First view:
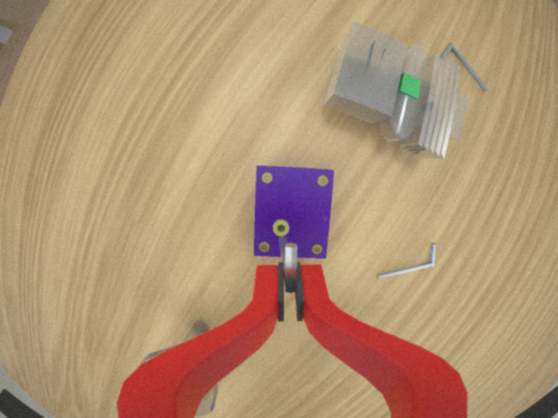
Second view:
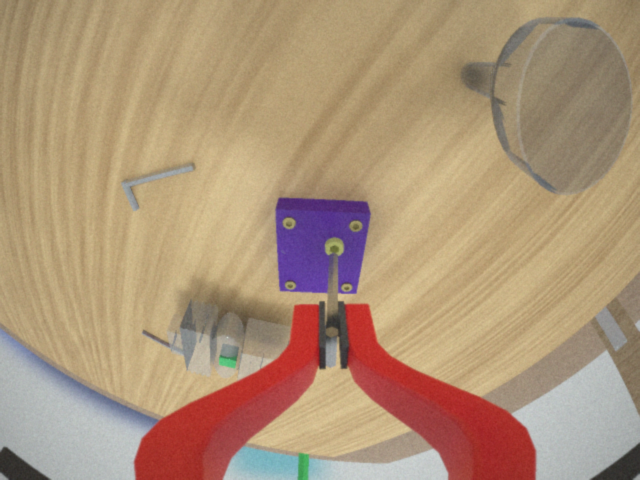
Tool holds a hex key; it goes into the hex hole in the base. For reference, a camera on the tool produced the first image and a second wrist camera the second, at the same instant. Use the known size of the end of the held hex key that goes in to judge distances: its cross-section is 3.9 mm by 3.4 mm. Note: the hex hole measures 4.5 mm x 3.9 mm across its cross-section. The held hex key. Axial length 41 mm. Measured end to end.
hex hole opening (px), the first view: [281, 228]
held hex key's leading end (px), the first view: [282, 239]
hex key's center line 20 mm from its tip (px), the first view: [286, 258]
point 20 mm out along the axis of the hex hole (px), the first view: [281, 241]
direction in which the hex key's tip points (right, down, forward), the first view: [-0.05, -0.26, 0.97]
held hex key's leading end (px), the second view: [333, 256]
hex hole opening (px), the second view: [334, 249]
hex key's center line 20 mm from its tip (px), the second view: [332, 291]
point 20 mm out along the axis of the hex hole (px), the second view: [336, 283]
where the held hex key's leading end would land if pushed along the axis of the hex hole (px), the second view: [333, 243]
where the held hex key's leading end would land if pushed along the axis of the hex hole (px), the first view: [282, 234]
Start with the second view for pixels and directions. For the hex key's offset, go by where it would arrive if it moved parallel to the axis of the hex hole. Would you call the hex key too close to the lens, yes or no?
Yes
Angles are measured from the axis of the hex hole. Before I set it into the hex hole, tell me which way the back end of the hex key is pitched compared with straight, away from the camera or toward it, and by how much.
Toward the camera by 4°
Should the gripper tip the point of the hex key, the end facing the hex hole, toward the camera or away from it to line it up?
Toward the camera
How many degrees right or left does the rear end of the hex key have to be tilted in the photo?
2° right.
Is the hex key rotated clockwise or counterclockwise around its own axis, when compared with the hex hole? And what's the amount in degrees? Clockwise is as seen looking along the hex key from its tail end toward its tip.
Unclear from this view: somewhere between 2 degrees clockwise and 28 degrees counterclockwise. A closer look or another angle would help.
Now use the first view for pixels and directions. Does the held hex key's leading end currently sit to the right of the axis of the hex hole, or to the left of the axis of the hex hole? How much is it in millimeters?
right, 1 mm
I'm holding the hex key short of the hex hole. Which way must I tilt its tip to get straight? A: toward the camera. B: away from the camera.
B
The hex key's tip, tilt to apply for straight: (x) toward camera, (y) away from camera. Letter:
y
